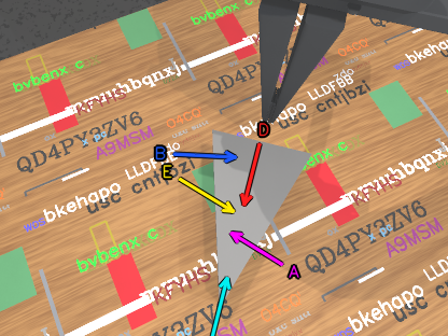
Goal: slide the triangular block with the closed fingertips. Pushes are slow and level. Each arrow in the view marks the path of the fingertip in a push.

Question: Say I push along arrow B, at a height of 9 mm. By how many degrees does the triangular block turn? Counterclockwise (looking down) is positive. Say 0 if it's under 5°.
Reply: -22
